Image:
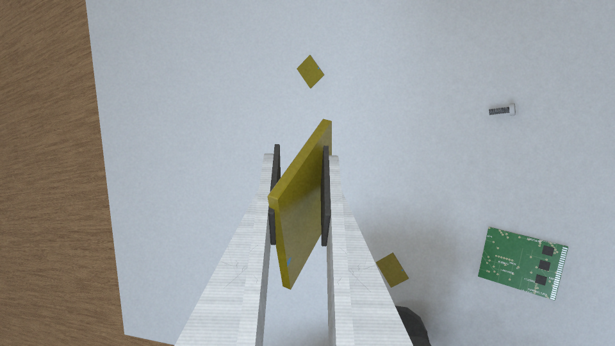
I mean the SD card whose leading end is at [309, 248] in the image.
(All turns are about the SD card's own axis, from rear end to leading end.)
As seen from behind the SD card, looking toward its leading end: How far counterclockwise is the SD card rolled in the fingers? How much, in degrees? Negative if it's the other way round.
-25
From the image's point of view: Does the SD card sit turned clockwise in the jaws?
yes
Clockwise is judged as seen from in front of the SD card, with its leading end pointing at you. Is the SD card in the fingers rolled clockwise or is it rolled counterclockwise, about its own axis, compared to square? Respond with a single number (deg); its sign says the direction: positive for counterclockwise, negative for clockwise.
25
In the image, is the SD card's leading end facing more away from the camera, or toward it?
away
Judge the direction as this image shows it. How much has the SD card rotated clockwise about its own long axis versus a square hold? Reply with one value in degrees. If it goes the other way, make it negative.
25
